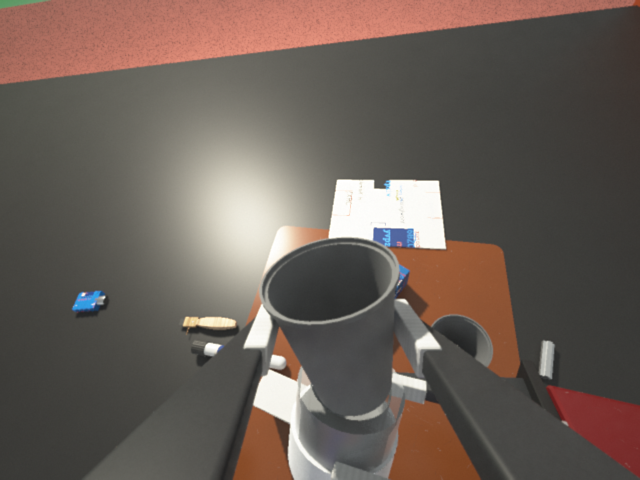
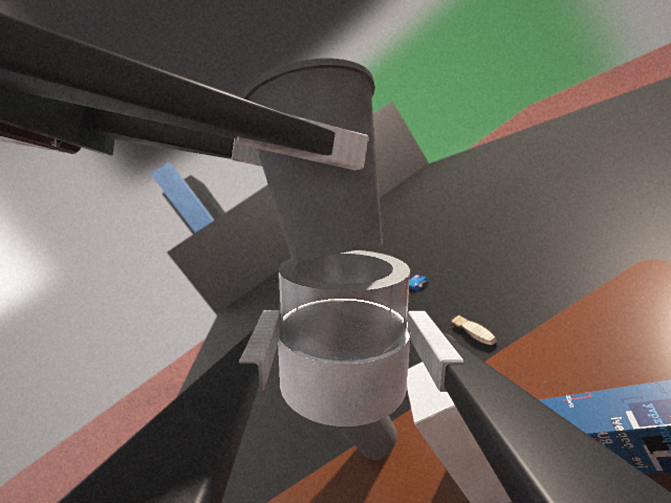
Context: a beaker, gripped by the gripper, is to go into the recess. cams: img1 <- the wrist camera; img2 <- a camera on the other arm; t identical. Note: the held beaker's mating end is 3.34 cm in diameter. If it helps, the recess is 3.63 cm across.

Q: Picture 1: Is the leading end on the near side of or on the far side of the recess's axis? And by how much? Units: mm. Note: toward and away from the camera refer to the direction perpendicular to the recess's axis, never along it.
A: Near side, 2 mm
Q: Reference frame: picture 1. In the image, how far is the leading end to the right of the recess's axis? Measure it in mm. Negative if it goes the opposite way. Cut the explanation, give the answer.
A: 1
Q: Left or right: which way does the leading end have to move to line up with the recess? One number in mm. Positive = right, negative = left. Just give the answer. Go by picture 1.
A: -1
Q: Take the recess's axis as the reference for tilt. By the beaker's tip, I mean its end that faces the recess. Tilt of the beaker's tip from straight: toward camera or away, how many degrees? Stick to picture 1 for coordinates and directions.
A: Away, 10°
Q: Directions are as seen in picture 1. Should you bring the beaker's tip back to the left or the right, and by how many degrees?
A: The left, 15°
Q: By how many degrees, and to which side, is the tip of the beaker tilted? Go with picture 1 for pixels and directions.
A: 15° to the right
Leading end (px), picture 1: [353, 378]
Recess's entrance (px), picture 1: [350, 382]
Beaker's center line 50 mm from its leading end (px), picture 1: [331, 289]
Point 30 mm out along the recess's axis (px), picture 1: [360, 329]
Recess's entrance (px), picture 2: [343, 266]
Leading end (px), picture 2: [337, 253]
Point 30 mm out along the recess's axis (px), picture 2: [344, 184]
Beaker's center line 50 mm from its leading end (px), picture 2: [311, 119]
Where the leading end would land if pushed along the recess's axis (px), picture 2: [337, 267]
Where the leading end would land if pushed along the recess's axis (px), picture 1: [351, 387]
